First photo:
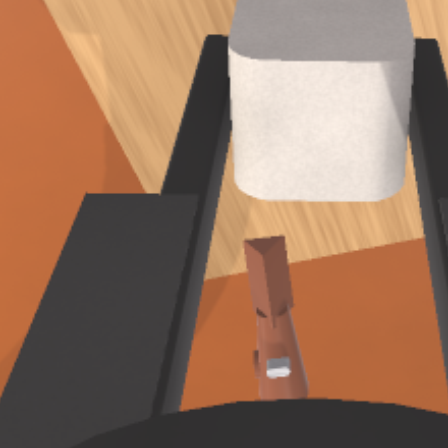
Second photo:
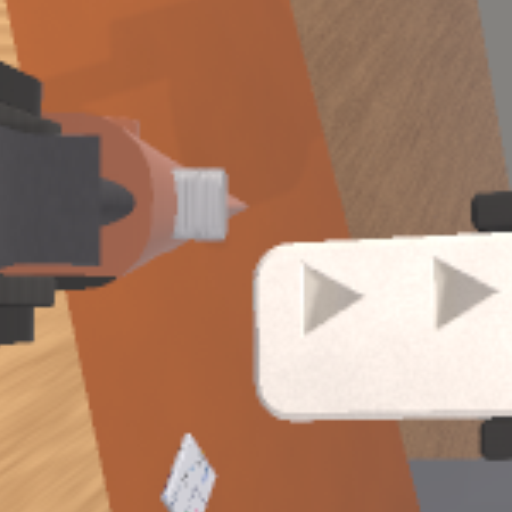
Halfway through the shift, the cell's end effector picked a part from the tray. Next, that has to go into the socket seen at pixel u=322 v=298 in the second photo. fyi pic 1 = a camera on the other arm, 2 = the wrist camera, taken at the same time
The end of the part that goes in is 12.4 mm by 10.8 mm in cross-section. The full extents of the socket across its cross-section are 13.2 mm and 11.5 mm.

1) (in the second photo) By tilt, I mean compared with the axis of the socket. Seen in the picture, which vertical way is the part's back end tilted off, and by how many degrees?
Down, 4°

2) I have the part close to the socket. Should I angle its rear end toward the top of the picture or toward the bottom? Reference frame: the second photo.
Top

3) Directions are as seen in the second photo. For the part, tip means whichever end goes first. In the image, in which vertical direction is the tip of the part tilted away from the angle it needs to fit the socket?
Up

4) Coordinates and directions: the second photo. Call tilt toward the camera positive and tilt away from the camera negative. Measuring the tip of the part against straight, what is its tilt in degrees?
-12°

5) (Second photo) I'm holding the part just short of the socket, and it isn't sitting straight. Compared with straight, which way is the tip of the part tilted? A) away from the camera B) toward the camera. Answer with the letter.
A

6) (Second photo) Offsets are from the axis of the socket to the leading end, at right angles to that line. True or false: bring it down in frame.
True

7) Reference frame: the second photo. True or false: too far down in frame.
False

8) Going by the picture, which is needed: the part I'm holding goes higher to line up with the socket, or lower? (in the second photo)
lower
